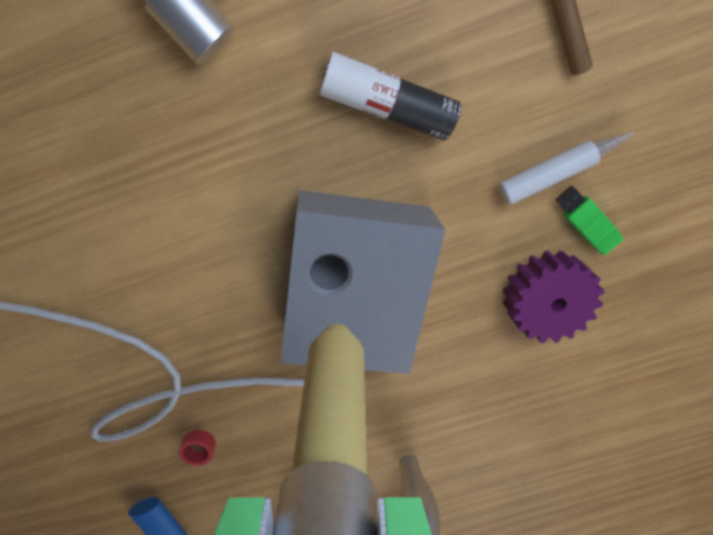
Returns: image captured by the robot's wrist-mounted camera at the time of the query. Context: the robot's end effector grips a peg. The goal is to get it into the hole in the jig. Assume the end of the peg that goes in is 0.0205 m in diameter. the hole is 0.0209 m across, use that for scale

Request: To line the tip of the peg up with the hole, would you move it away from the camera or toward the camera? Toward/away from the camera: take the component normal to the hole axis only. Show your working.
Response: Tip at (337, 334), hole at (329, 274)
Gap along the axis ≈ 69.8 mm
Pushed straight in, it lands at (332, 260)
Its miss has a component of 13.1 px toward the camera
Scale that way ≈ 1.71 px/mm
Offset = 13.1 / 1.71 = 7.7 mm
So: Away

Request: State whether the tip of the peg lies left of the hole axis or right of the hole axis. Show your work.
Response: Tip at (337, 334), hole at (329, 274)
Gap along the axis ≈ 69.8 mm
Pushed straight in, it lands at (332, 260)
Its miss has a component of 3.9 px right
Scale that way ≈ 1.89 px/mm
Offset = 3.9 / 1.89 = 2.1 mm
So: Right

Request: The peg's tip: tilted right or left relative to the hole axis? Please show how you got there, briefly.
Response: Tip at (337, 334)
50 mm back along its center line: (331, 434)
If it were straight, that would be at (343, 427)
The difference has a component of 12.1 px left
At about 3.37 px/mm, that's 12.1 / 3.37 = 3.6 mm
Its back end leans asin(3.6 / 50) = 4° that way, so its tip points right
So: Right
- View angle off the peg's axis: 36°
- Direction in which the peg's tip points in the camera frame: [0.01, -0.48, 0.88]
